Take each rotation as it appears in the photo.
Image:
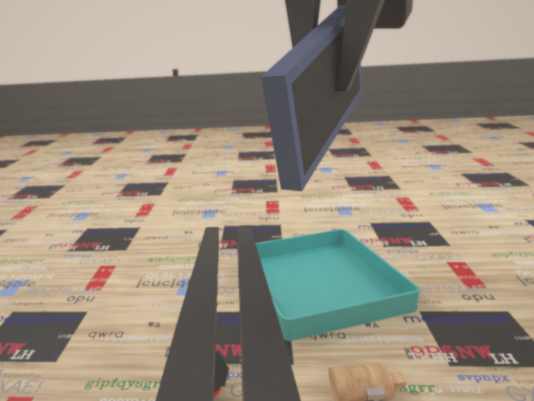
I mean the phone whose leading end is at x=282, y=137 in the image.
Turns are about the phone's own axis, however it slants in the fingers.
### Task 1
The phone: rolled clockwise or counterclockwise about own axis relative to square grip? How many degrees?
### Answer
counterclockwise, 4°
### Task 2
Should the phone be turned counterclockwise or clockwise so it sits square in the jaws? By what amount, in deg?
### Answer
clockwise, 4°
